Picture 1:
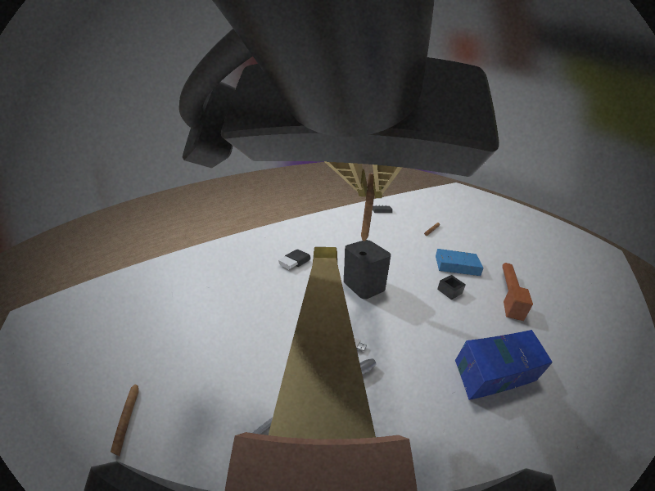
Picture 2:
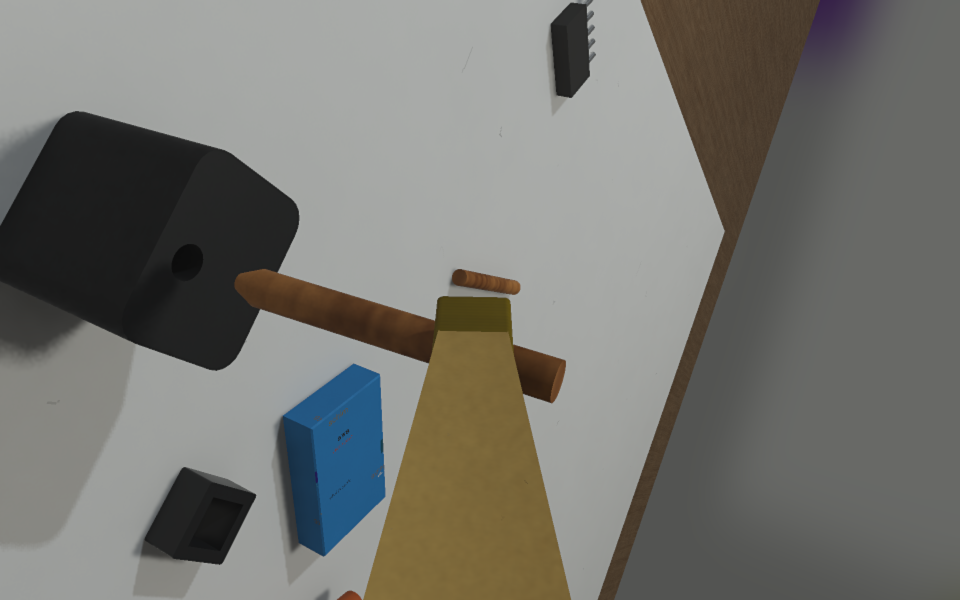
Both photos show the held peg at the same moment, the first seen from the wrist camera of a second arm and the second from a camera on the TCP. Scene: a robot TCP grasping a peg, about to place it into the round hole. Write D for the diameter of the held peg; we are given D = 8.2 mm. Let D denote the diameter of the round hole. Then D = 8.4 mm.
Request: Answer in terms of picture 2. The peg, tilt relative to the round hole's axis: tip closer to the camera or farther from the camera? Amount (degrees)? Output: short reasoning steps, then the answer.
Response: Tip at [240, 282]
50 mm back along its center line: [458, 350]
If it were straight, that would be at [440, 357]
The difference has a component of 17.3 px farther from the camera
At about 2.47 px/mm, that's 17.3 / 2.47 = 7.0 mm
Its rear end leans asin(7.0 / 50) = 8° that way, so its tip points closer to the camera
=> 8° closer
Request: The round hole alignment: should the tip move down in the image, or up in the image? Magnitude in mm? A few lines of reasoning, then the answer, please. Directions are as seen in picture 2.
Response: Tip at [240, 282], round hole at [187, 262]
Gap along the axis ≈ 16.0 mm
Pushed straight in, it lands at [187, 262]
Its miss has a component of 0.3 px up in the image
Scale that way ≈ 4.63 px/mm
Offset = 0.3 / 4.63 = 0.1 mm
=> 0.1 mm down
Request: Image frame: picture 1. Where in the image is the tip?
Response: [363, 240]
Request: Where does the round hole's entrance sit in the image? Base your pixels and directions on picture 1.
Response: [362, 253]
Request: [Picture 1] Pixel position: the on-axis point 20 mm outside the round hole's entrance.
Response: [364, 237]
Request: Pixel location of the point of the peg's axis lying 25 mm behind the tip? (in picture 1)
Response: [367, 217]
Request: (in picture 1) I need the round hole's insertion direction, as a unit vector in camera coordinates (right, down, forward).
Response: [0.00, 0.88, 0.47]
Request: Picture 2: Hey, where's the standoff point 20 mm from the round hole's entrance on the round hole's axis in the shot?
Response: [254, 287]
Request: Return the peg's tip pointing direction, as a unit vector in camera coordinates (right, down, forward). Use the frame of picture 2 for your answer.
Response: [-0.91, -0.26, 0.31]
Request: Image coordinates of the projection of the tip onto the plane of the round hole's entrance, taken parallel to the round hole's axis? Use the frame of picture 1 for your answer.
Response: [362, 253]
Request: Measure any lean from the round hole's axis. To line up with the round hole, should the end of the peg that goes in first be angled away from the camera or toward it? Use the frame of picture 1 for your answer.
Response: away
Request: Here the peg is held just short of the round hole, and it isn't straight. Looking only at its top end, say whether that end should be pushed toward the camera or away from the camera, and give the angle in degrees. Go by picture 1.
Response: Toward the camera, 8°
